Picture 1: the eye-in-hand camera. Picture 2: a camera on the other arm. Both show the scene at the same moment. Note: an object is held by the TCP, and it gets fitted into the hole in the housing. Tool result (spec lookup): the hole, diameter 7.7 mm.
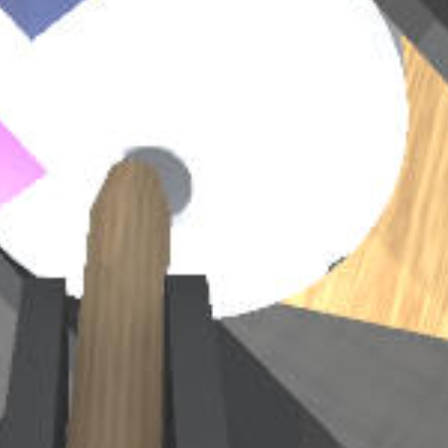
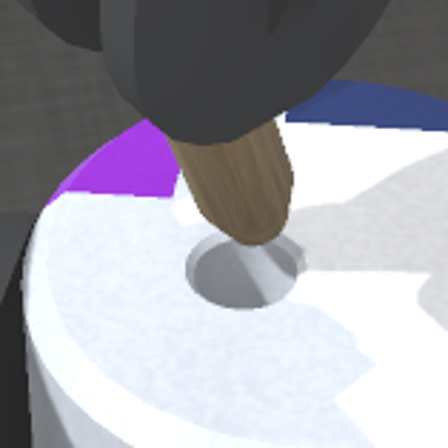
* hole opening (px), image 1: [151, 188]
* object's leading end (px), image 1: [133, 176]
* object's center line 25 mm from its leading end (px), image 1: [115, 425]
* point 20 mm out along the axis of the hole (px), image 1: [120, 311]
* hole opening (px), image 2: [245, 266]
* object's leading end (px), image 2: [257, 218]
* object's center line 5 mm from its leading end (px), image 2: [242, 180]
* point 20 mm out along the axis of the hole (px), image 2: [248, 35]
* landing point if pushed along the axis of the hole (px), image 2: [256, 241]
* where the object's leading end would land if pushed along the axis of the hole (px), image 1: [136, 164]
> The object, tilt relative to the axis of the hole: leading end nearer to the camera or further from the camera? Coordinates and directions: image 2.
further
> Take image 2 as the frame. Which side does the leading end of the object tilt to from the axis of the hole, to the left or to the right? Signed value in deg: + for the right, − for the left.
13
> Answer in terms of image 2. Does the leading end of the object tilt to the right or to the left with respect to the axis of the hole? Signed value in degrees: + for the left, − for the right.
-13
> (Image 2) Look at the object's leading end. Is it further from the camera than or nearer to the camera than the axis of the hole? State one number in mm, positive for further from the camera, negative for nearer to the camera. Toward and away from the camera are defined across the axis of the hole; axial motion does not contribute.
2.7
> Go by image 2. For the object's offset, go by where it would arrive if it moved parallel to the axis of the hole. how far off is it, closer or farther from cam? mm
farther, 2.7 mm
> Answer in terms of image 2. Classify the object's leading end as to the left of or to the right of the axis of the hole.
right
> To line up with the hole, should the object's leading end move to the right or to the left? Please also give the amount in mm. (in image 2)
left, 0.8 mm
